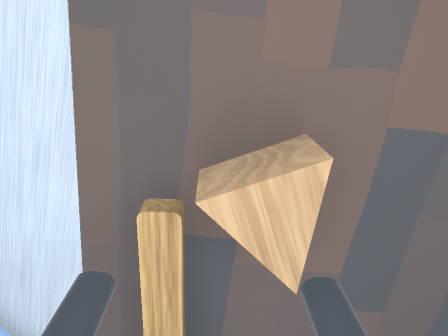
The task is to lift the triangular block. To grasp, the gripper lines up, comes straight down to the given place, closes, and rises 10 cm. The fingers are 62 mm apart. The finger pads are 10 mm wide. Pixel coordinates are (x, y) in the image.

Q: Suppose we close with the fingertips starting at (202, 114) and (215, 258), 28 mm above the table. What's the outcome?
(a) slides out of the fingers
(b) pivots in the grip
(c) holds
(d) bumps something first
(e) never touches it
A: a
